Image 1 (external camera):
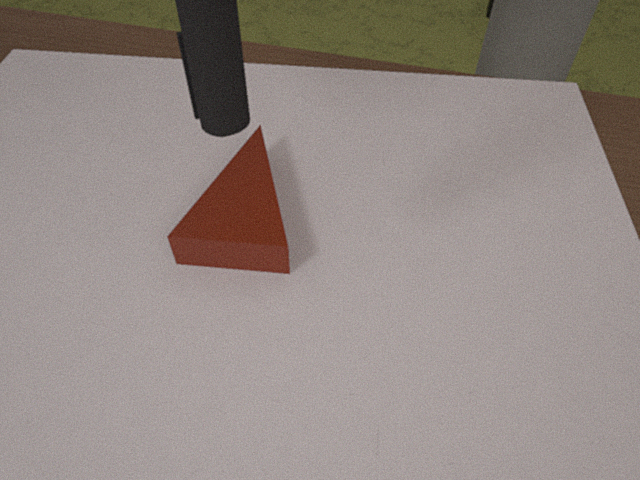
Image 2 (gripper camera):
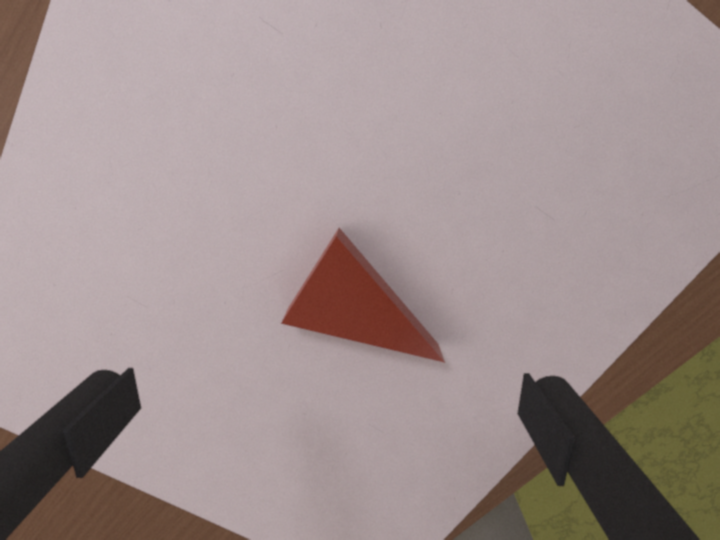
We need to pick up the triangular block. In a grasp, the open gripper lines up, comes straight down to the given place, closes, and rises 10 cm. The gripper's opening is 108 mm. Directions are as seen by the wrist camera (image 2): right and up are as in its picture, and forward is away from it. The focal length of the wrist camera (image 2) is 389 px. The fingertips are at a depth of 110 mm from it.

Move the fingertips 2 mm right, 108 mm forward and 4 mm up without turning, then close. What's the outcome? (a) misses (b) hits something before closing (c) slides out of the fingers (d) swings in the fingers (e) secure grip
e
